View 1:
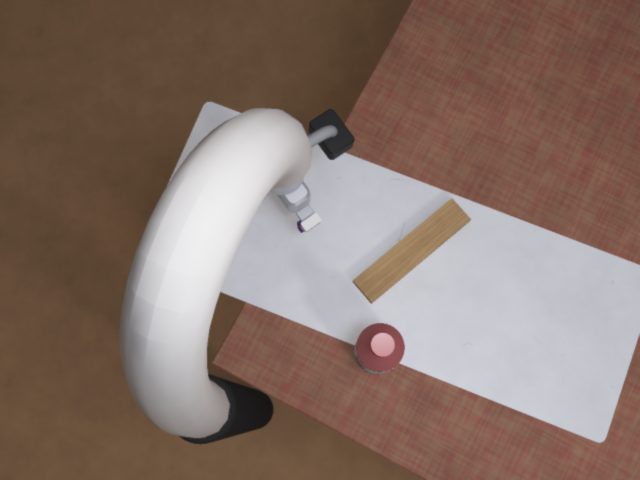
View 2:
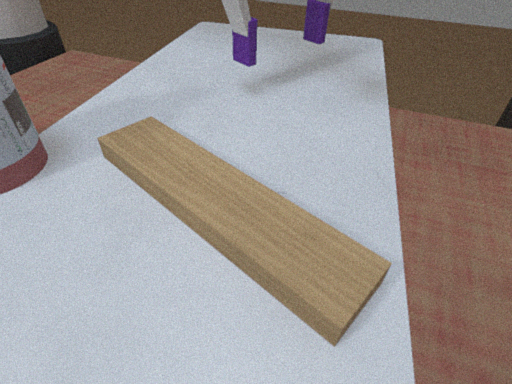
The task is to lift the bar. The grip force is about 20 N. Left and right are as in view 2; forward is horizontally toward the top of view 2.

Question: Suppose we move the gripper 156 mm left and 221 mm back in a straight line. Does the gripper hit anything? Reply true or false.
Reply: false
